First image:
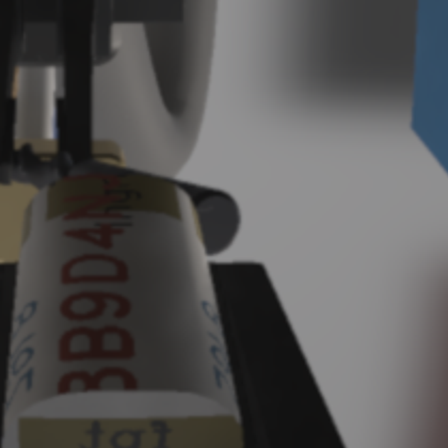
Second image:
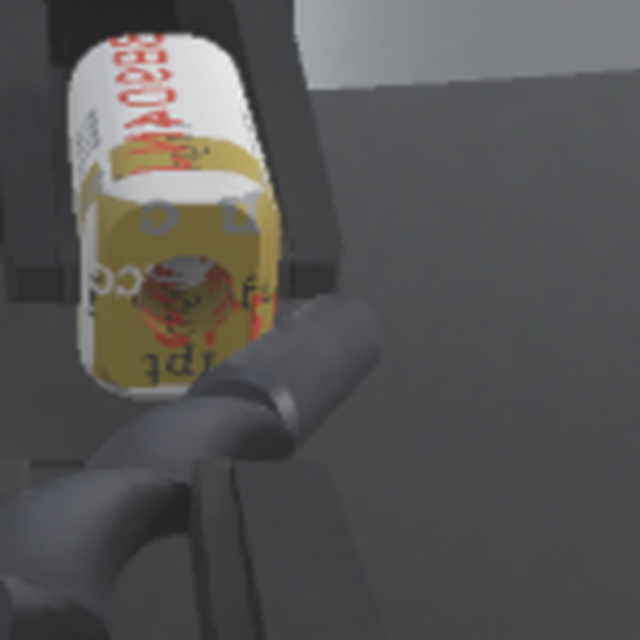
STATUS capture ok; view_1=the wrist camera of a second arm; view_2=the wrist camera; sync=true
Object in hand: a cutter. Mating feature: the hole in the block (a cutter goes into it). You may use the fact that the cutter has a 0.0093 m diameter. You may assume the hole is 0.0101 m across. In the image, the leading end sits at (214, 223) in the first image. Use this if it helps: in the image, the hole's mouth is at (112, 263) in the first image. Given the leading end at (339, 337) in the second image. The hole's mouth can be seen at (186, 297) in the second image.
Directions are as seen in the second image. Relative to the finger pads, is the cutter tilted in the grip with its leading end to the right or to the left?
right
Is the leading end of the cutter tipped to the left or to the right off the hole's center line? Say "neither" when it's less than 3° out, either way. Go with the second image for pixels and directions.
right
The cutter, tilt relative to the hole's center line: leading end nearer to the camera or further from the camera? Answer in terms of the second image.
further
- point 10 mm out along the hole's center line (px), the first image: (109, 219)
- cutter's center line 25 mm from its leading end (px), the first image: (136, 199)
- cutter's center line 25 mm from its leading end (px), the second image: (288, 381)
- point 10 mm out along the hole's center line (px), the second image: (196, 349)
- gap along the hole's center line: 10.1 mm
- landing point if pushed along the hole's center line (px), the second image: (322, 285)
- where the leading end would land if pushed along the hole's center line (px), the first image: (225, 268)
